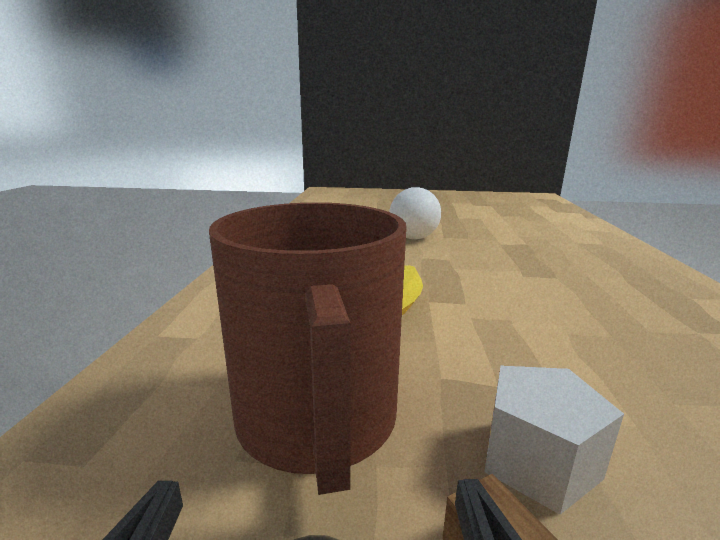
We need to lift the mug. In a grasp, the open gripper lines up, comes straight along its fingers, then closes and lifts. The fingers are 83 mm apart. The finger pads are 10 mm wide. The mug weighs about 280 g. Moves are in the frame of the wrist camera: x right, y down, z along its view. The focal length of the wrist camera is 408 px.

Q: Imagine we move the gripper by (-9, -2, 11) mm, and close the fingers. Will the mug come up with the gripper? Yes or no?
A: No

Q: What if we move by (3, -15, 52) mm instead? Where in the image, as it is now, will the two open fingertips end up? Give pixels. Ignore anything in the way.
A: (241, 392) and (434, 392)

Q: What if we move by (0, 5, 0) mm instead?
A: (181, 510) and (455, 509)

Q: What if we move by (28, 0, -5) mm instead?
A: (272, 501) and (556, 499)

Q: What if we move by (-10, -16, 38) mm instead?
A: (199, 398) and (409, 398)

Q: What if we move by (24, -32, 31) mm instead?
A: (280, 363) and (498, 363)

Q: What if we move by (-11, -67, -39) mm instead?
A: (47, 268) and (448, 269)

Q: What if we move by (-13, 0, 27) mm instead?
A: (177, 453) and (404, 452)
